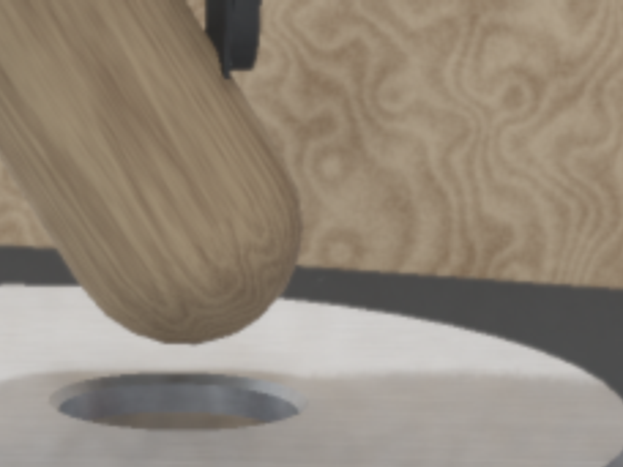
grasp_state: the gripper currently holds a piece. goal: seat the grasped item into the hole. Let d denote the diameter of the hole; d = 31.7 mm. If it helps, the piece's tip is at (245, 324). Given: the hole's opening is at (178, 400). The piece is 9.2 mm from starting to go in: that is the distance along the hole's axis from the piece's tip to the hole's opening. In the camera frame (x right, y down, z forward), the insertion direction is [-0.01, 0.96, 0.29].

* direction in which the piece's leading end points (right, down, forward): [0.53, 0.82, 0.22]

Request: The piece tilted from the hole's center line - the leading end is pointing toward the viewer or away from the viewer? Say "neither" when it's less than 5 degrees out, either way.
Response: neither
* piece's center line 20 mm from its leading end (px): (165, 195)

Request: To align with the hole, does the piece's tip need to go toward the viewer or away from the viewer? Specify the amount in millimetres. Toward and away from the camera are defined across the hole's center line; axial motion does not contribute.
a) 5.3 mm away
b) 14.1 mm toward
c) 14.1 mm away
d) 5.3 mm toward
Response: d

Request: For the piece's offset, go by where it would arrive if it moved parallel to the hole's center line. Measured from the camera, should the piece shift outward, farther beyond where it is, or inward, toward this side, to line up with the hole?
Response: Inward
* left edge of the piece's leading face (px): (225, 336)
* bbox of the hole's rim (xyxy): [58, 374, 297, 428]
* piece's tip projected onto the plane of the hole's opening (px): (244, 392)

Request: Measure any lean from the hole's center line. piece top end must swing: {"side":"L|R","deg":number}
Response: {"side":"R","deg":32.6}

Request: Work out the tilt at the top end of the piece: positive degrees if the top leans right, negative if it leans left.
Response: -32.6°
